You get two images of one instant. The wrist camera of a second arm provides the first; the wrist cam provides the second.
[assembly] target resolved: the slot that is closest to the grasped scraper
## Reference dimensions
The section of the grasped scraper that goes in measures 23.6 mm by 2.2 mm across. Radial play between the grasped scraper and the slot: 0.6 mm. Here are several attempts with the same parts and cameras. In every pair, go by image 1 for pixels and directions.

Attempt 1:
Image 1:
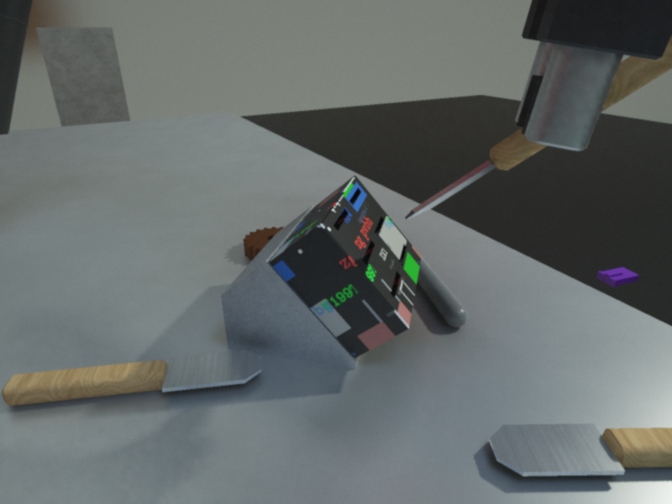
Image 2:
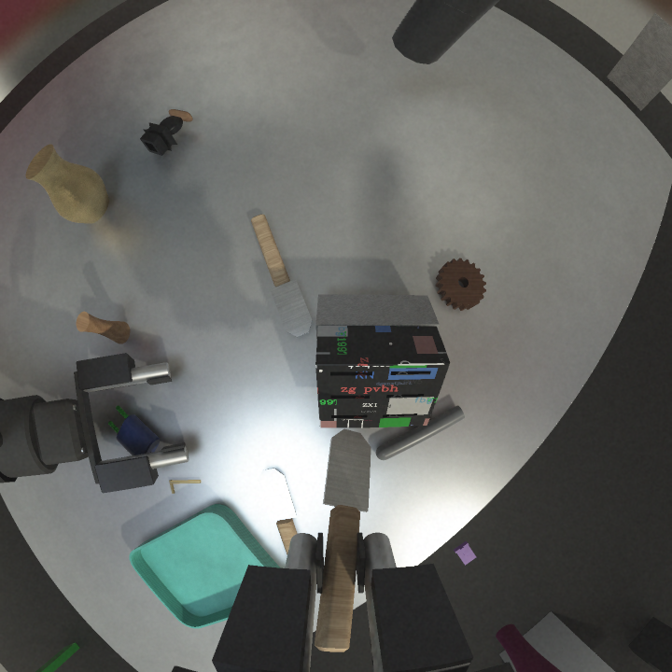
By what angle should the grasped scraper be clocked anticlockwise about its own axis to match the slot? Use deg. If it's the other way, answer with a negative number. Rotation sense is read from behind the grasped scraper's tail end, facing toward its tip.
20
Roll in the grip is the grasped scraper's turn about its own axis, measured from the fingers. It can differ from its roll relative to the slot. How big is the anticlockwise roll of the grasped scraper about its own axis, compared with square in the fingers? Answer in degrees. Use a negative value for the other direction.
-20
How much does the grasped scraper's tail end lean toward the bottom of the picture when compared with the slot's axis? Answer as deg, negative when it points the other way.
1
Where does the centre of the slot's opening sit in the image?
(369, 252)

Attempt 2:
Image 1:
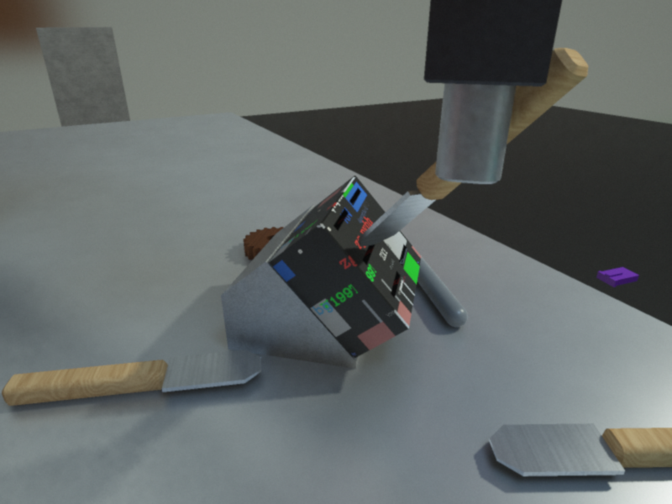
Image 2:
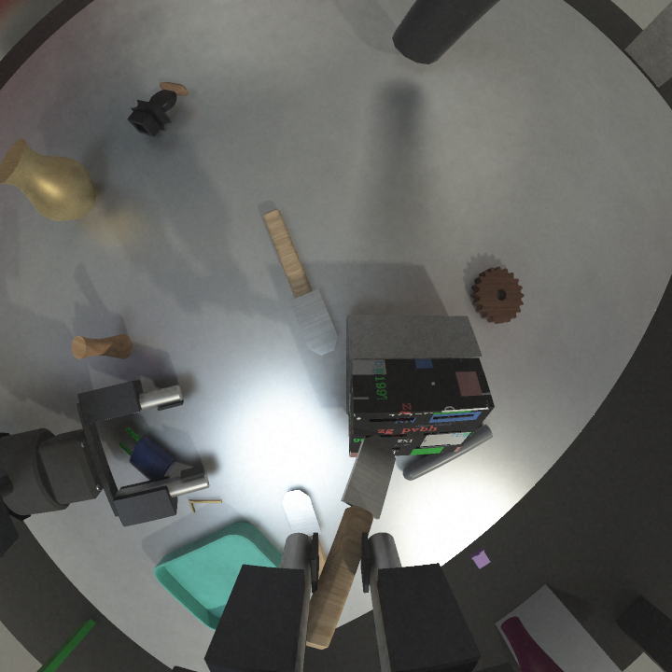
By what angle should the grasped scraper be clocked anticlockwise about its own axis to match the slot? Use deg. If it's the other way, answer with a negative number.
31
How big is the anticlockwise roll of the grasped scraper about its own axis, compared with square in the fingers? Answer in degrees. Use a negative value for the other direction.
-33
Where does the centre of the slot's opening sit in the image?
(369, 252)
